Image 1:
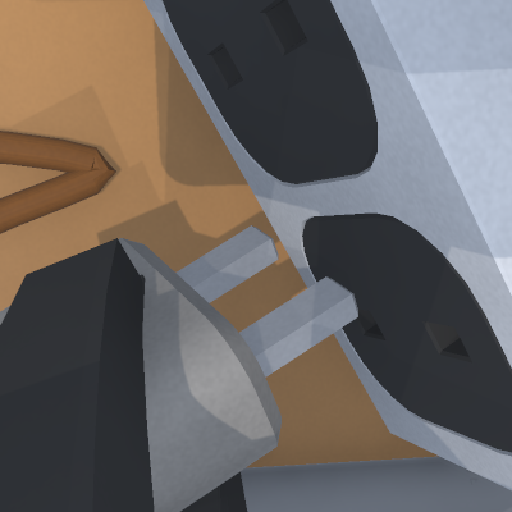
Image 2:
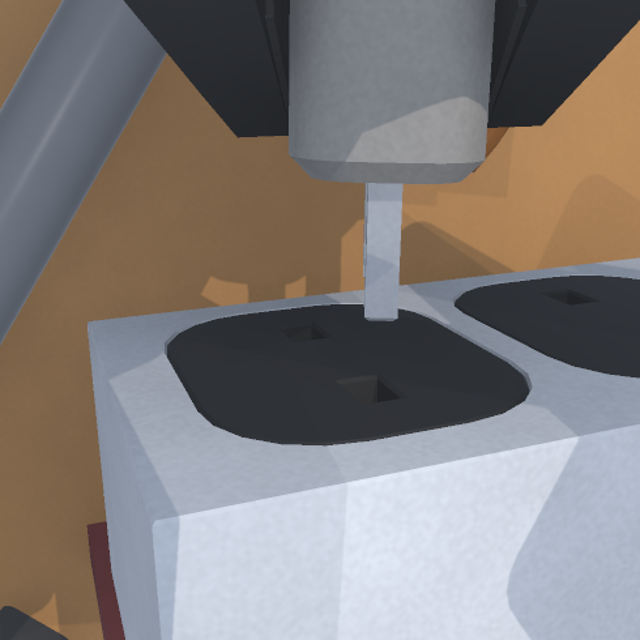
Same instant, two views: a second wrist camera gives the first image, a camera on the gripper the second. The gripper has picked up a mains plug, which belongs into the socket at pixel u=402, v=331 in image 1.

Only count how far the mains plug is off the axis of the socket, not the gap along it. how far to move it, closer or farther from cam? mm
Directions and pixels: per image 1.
closer, 9.9 mm
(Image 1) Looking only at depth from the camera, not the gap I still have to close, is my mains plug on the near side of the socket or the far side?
It's on the far side.
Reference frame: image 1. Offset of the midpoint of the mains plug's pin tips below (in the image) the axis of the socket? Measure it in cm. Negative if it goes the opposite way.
-1.58
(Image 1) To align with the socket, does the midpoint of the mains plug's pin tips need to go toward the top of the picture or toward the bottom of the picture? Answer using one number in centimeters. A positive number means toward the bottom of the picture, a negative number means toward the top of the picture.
1.58
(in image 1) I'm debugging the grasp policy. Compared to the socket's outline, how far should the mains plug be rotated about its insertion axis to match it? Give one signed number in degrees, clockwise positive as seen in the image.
-22°
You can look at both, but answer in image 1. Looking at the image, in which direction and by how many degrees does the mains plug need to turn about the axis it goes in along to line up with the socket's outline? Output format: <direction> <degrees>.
counterclockwise 22
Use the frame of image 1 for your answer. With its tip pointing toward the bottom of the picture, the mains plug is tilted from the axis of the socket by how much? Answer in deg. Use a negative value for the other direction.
2
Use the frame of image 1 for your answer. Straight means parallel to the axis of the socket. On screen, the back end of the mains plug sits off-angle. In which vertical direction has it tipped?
Up
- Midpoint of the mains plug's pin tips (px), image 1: (303, 265)
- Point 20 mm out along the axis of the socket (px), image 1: (285, 415)
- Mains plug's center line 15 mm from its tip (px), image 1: (219, 319)
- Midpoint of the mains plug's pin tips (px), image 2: (377, 293)
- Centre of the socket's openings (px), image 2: (333, 357)
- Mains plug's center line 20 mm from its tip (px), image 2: (382, 146)
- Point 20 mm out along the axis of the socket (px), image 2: (330, 188)
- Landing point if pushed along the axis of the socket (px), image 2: (378, 314)
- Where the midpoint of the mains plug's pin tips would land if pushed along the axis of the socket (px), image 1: (319, 254)
